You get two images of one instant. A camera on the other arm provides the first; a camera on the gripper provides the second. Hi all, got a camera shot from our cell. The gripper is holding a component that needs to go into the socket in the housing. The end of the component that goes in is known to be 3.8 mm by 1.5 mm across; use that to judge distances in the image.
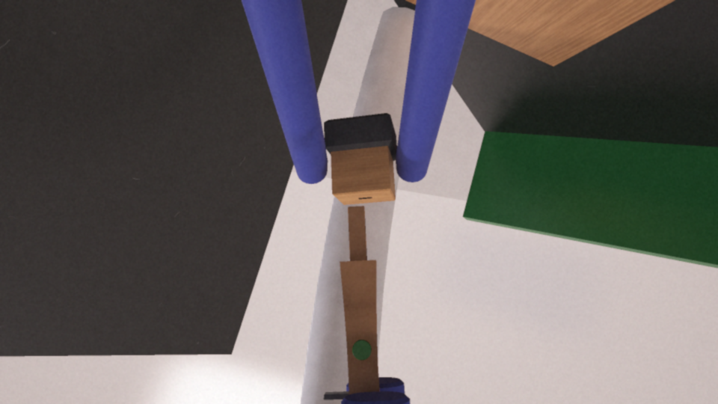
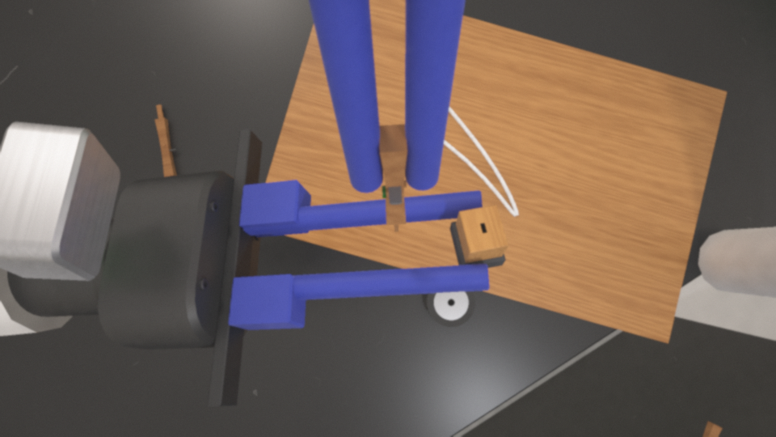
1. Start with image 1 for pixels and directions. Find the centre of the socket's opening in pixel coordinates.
(365, 198)

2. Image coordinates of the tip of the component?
(356, 206)

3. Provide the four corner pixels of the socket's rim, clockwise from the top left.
(358, 198), (371, 197), (372, 198), (359, 199)

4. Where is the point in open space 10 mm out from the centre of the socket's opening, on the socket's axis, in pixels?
(366, 230)

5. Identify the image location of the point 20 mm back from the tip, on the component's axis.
(360, 295)

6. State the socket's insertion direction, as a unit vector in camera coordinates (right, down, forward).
[-0.04, -0.97, 0.23]

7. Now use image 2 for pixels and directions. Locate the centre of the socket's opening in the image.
(483, 228)

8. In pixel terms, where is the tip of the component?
(396, 227)

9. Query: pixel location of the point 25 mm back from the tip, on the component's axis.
(395, 199)

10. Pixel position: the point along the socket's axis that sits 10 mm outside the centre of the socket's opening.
(487, 218)

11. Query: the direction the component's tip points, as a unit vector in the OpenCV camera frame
[0.04, 0.39, 0.92]

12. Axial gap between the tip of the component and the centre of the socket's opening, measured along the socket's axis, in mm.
9.7 mm

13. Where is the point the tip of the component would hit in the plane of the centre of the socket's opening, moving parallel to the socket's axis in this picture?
(396, 236)

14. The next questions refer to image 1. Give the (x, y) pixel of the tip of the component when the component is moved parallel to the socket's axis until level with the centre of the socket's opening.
(354, 166)

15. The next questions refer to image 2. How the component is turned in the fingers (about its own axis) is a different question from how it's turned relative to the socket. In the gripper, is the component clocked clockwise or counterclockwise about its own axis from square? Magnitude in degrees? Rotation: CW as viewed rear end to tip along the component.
1° counterclockwise

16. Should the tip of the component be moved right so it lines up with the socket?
Yes

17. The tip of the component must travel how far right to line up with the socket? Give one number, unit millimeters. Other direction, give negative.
32.4

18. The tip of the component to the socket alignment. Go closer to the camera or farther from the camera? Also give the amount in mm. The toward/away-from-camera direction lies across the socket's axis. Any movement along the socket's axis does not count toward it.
10.6 mm farther

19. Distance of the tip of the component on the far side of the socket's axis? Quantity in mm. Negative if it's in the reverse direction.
-10.6

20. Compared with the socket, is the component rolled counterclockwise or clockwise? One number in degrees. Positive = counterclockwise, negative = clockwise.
-7

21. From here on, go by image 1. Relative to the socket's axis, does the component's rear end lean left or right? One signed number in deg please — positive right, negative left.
0

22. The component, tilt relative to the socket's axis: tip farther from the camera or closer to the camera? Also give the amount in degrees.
0°
